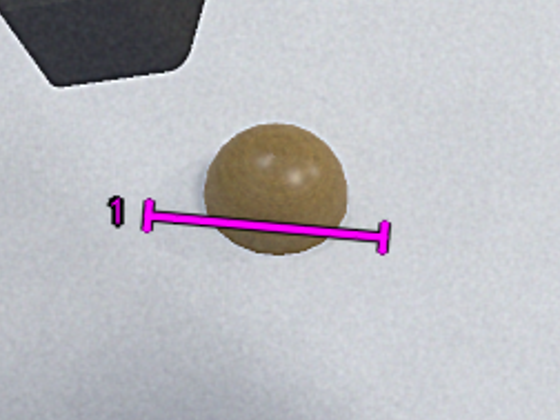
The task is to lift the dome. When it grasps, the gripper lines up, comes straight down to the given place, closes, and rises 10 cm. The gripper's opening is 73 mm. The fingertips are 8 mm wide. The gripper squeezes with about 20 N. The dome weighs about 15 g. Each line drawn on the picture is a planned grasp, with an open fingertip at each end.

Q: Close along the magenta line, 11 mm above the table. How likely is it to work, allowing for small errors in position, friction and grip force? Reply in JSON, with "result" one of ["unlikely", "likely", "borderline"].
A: {"result": "unlikely"}
